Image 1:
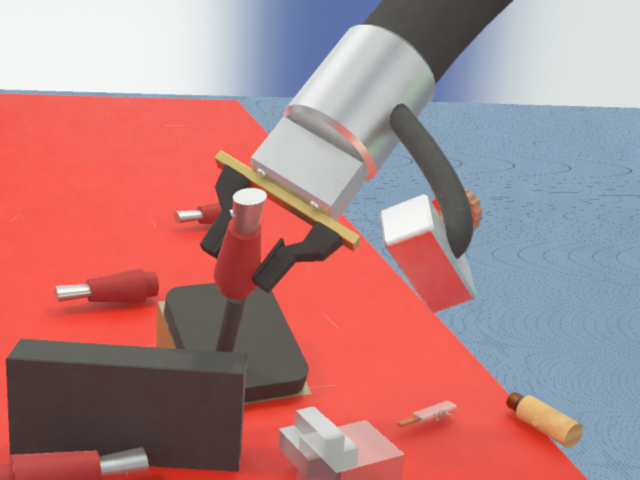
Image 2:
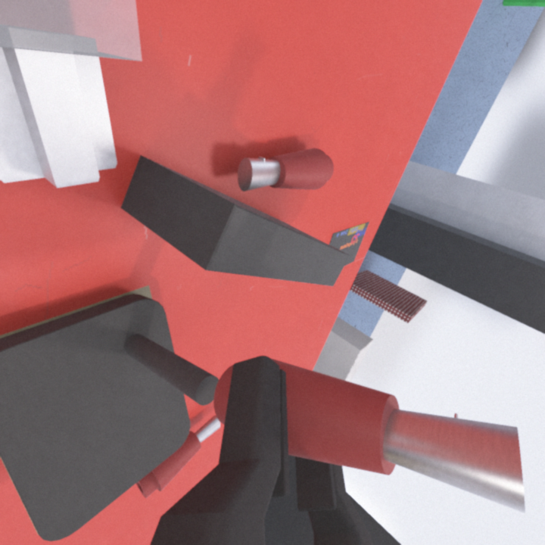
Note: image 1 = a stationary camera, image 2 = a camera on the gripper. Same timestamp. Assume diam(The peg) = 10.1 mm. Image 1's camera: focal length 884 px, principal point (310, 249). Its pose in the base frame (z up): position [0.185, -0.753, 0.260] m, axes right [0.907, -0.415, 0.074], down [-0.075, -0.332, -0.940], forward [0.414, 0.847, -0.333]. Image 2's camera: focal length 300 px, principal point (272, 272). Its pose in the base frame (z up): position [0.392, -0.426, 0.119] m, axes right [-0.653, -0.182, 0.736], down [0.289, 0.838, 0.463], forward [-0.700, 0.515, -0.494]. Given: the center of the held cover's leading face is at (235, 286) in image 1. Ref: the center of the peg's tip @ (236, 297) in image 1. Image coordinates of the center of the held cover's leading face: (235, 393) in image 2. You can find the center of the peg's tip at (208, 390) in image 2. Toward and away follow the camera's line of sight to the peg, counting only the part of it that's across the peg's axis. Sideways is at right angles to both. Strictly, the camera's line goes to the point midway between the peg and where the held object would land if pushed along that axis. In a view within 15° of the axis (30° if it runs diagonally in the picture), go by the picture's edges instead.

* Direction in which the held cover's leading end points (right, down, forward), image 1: [-0.16, 0.63, 0.76]

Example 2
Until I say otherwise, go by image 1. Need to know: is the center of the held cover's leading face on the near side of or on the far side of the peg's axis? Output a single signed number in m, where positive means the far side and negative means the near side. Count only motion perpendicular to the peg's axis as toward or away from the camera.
-0.003

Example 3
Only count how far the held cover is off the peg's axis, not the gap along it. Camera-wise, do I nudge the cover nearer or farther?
farther
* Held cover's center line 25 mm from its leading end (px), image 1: (240, 256)
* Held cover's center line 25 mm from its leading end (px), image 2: (302, 410)
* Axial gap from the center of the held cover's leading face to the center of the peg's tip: 0.010 m

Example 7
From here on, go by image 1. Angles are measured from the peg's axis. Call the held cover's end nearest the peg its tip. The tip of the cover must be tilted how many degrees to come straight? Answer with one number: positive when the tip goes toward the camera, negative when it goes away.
+11°
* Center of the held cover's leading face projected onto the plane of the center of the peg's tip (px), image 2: (214, 381)

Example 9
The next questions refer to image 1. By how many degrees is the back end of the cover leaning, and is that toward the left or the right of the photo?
2°, toward the left.

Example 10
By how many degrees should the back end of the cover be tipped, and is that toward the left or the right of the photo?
2°, toward the right.
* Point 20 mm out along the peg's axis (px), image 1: (243, 270)
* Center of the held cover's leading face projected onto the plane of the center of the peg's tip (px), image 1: (232, 300)

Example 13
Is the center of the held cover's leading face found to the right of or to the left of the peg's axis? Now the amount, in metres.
0.002 m left

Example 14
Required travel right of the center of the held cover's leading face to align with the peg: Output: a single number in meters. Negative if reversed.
+0.002
